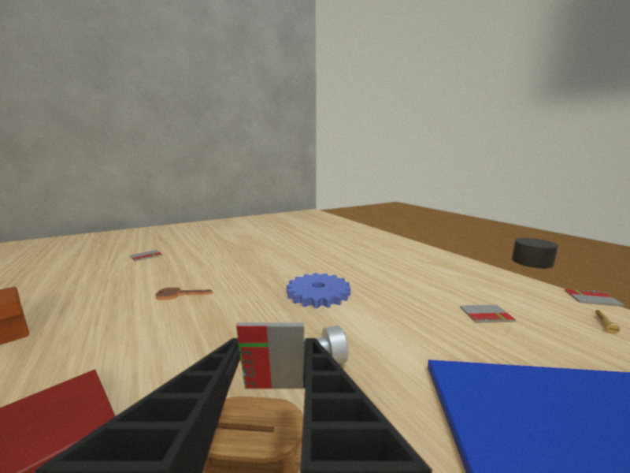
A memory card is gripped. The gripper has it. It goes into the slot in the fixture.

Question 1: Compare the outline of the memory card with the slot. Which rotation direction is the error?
Counterclockwise
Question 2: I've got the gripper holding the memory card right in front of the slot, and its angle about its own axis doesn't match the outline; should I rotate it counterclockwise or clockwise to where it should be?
Rotate it 5° clockwise.
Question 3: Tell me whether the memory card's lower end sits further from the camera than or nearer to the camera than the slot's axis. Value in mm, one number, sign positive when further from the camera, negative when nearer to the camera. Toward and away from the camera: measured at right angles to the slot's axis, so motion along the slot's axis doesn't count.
-4
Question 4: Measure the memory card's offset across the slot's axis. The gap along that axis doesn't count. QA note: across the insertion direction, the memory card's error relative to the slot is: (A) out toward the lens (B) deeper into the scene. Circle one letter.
A
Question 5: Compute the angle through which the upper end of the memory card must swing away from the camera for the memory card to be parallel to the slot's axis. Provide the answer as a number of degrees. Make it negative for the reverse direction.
9
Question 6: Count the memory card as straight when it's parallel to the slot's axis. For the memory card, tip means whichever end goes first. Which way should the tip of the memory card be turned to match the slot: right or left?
Left
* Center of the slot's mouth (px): [244, 426]
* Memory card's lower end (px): [275, 387]
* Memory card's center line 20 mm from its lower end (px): [272, 349]
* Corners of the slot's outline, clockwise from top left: [217, 422], [274, 426], [272, 432], [215, 427]
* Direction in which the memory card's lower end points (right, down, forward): [0.00, 0.91, 0.42]
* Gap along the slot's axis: 22 mm
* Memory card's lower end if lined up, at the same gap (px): [241, 384]
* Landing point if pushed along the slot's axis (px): [277, 429]
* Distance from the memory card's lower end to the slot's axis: 14 mm
